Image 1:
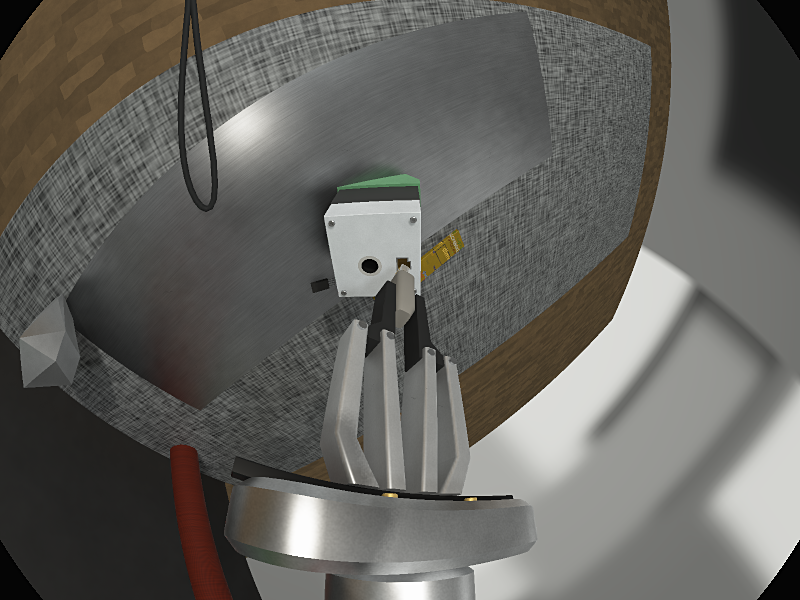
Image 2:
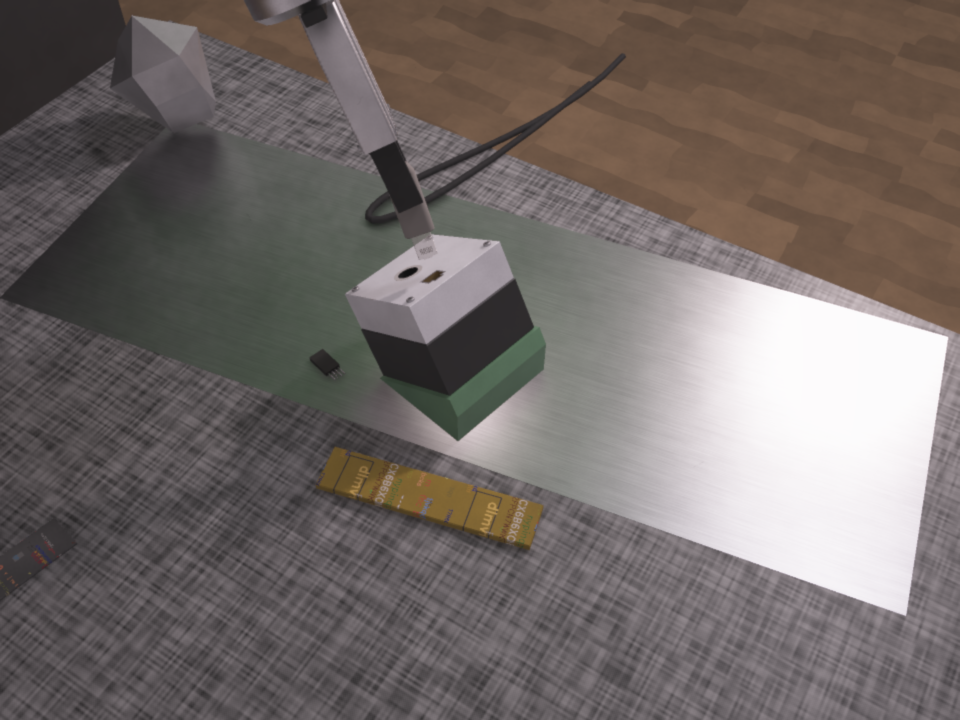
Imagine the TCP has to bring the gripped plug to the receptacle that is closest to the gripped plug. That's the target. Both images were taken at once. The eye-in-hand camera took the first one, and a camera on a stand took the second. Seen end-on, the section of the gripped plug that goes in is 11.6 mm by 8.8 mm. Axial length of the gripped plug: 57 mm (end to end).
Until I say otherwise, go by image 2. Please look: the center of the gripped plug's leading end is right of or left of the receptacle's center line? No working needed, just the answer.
right
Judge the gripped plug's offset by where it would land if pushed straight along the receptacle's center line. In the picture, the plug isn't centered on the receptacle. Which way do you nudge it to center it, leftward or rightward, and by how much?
Leftward, 2.4 mm
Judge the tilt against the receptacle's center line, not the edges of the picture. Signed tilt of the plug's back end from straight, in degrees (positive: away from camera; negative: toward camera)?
+3°
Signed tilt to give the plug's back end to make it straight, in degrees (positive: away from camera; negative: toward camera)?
-3°
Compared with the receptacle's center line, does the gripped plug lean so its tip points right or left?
left
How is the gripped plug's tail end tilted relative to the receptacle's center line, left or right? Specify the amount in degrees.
4 degrees right
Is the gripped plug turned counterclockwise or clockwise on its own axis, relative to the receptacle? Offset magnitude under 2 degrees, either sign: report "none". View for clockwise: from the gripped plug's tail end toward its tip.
clockwise
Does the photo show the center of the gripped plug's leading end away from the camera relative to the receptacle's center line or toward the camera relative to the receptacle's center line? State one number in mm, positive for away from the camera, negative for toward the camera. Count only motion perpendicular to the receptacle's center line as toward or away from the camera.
1.6
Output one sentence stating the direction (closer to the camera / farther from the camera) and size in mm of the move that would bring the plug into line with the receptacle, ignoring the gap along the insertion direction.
Move it 1.6 mm closer to the camera.
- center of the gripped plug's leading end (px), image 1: [401, 271]
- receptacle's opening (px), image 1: [402, 265]
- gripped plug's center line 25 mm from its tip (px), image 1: [401, 289]
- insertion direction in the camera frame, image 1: [0.01, -0.63, 0.77]
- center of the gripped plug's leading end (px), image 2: [428, 255]
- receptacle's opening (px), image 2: [432, 276]
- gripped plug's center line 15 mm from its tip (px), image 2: [419, 232]
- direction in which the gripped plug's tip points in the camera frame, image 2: [0.30, 0.86, 0.41]
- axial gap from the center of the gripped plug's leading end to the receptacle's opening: 12.9 mm
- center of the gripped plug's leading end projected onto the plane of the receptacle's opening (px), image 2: [436, 274]
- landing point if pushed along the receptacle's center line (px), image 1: [402, 262]
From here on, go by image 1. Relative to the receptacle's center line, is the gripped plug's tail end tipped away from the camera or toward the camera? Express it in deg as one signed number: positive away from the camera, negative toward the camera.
-5
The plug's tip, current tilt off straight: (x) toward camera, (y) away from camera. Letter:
y
